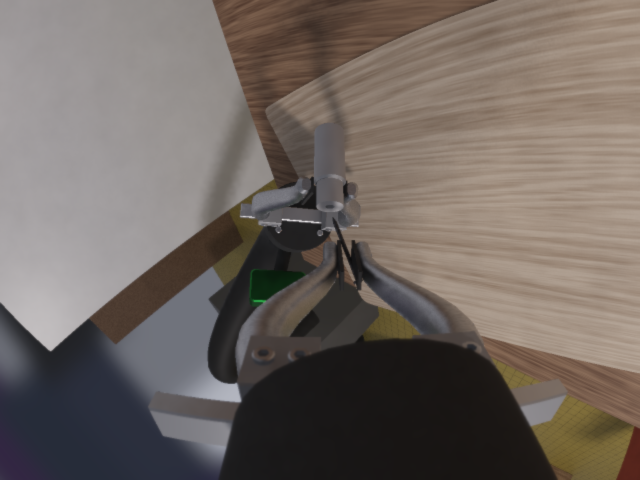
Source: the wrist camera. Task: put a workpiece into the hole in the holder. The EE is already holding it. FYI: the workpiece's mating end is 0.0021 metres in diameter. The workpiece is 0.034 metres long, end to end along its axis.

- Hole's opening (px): (330, 206)
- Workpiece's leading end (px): (332, 216)
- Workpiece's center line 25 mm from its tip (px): (351, 263)
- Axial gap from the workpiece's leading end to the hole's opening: 5.2 mm
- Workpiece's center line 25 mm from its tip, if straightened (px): (332, 267)
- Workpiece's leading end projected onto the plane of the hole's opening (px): (332, 207)
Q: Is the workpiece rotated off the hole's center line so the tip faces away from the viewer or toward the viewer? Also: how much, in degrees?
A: 0.0°
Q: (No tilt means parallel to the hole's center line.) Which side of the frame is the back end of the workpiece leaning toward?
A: Right
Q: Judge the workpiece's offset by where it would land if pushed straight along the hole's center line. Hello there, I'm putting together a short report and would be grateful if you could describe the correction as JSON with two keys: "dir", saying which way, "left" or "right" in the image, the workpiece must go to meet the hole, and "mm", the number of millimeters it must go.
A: {"dir": "left", "mm": 1.3}
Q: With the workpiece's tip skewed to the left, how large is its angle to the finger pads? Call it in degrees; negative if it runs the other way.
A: 19.8
